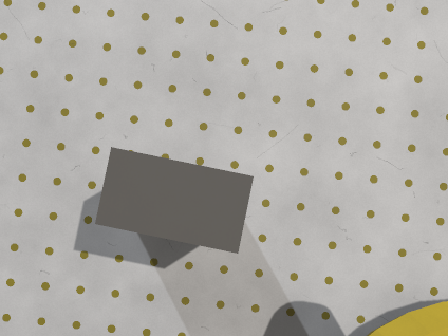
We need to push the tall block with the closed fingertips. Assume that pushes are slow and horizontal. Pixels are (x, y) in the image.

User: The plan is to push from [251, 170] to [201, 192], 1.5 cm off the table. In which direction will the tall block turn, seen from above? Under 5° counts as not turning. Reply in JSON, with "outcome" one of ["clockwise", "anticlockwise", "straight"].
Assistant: {"outcome": "clockwise"}
